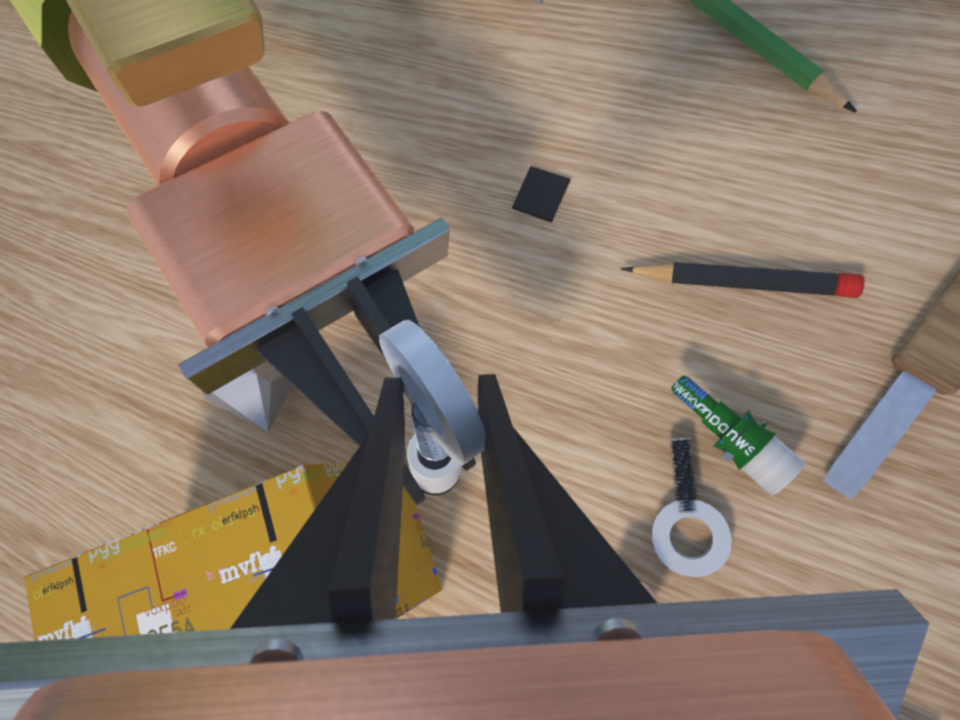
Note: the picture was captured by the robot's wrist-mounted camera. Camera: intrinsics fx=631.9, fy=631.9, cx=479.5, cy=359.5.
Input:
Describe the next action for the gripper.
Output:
Move the held bolt 1 mm left and 3 mm toward the top of the picture. Then push it straight in.
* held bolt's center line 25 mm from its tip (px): (434, 415)
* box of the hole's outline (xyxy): [416, 434, 452, 469]
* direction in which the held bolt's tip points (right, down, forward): [-0.05, 0.37, 0.93]
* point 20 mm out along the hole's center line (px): (433, 434)
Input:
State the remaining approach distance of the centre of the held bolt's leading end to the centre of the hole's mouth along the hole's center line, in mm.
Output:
Unclear from nearly end-on: roughly 13 to 33 mm. A side view would settle it.
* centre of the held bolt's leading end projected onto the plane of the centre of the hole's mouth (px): (436, 461)
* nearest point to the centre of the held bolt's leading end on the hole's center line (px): (433, 432)
